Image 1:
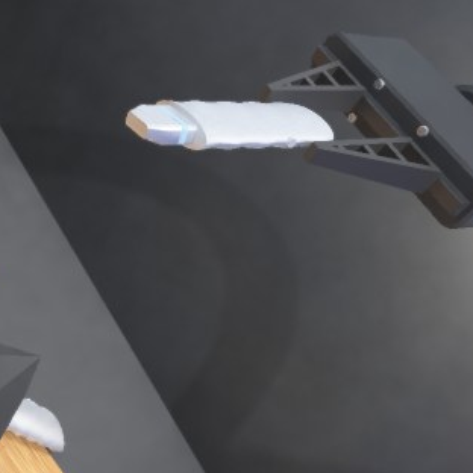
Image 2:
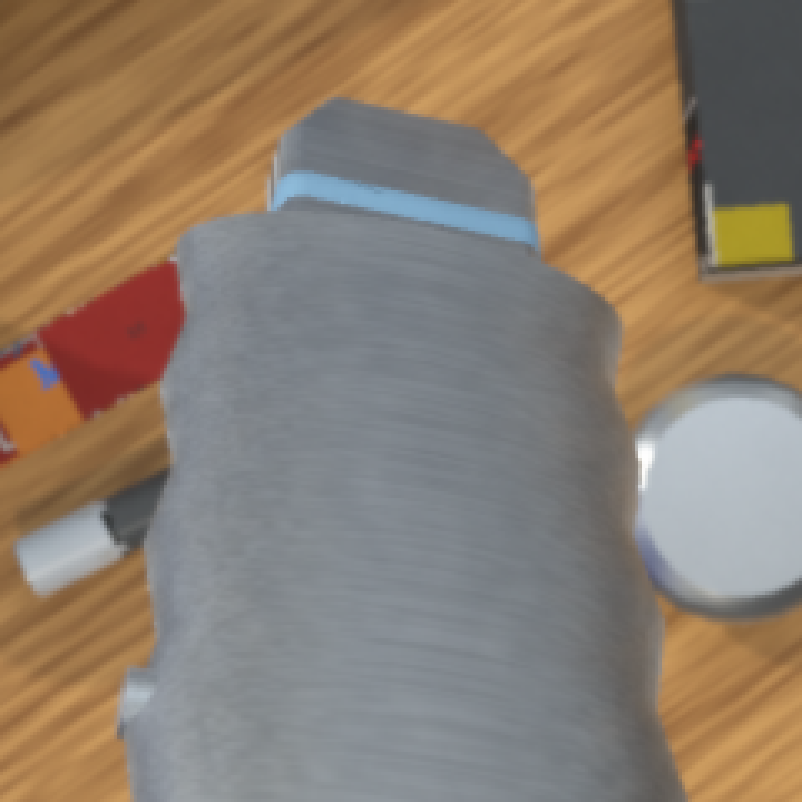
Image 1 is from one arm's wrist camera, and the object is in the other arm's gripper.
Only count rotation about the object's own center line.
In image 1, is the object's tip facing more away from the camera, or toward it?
Toward

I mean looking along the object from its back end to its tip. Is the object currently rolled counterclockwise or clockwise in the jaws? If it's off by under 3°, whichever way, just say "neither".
Clockwise

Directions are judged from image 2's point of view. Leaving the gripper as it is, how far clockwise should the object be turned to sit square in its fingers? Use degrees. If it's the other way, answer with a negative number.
-16

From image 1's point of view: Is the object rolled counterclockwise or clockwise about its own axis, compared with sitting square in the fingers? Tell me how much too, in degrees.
Counterclockwise, 16°

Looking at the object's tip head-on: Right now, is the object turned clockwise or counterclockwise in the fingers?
Counterclockwise
